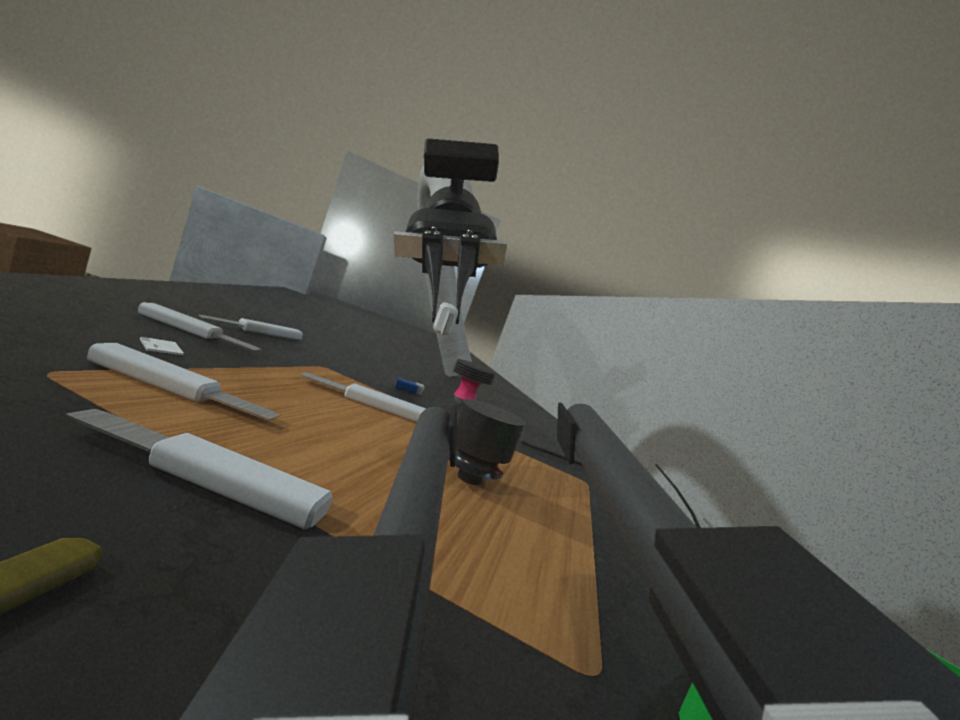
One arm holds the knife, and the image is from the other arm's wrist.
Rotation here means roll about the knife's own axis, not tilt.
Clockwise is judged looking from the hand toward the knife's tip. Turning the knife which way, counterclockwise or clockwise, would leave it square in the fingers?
Clockwise
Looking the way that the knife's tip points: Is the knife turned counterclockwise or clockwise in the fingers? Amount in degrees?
Counterclockwise, 16°
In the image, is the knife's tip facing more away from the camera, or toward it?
Toward
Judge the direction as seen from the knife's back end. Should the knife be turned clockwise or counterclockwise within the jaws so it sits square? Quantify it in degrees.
Clockwise, 16°
